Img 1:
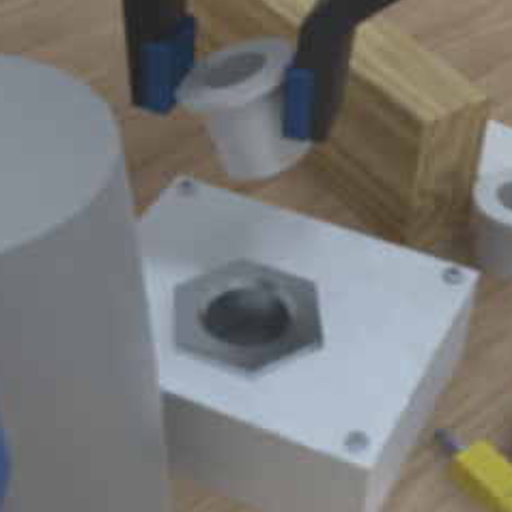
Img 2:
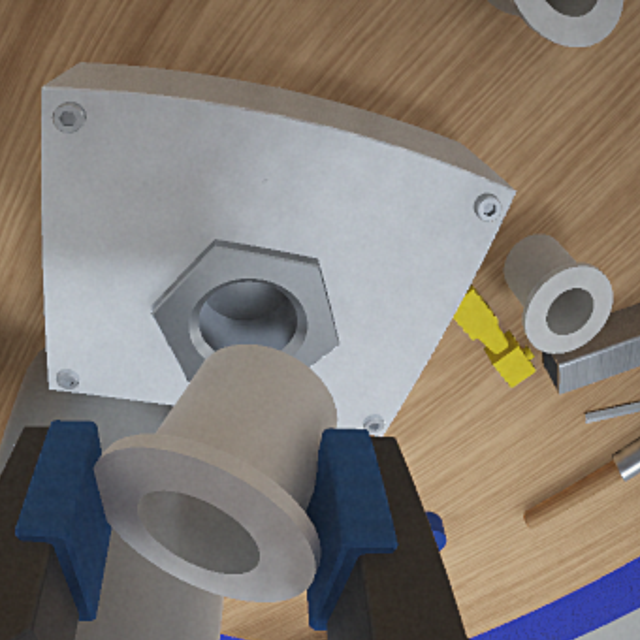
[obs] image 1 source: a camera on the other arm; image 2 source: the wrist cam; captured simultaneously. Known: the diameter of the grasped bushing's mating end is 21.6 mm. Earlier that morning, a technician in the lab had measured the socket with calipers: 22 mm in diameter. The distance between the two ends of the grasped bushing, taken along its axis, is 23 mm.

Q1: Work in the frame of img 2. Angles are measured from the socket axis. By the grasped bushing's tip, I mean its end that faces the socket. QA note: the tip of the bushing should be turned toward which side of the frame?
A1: Left
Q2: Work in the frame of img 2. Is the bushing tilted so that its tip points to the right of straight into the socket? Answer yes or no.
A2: yes
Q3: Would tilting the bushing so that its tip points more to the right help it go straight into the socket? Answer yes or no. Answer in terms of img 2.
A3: no
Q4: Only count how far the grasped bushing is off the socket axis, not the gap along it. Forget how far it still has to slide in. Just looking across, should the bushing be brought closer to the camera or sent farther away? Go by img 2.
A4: farther away
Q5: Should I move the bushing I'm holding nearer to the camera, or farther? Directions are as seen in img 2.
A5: I should move it farther.
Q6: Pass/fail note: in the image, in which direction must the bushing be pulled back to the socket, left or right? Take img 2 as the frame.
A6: Left
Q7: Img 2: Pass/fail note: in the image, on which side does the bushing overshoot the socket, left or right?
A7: Right
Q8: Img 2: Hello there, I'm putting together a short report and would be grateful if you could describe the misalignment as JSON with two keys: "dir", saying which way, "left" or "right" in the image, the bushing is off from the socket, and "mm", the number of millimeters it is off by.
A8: {"dir": "right", "mm": 2}
